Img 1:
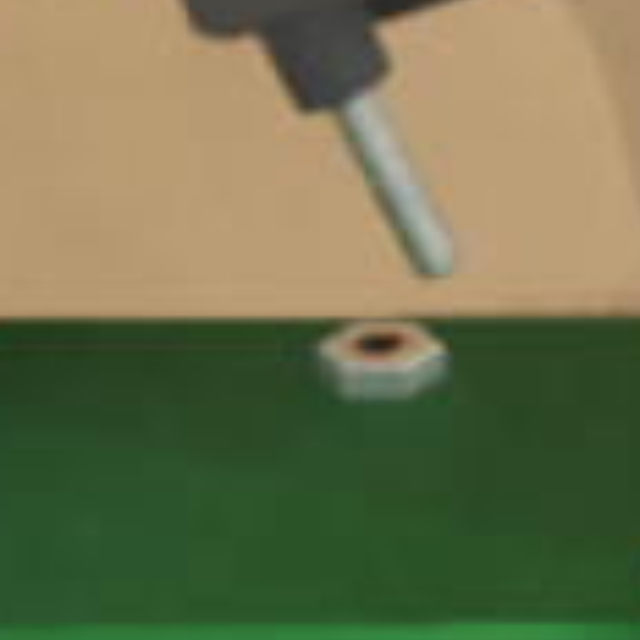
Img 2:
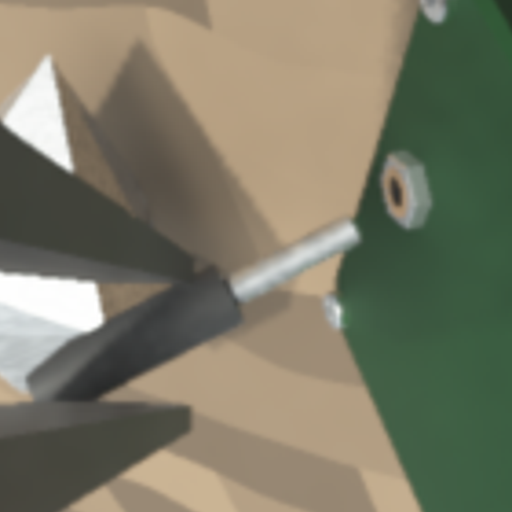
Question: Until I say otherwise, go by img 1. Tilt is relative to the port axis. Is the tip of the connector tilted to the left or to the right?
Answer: The tip is tilted to the right.
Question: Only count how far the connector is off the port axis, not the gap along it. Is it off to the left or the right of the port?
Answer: right
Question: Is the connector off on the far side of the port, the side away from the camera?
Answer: No
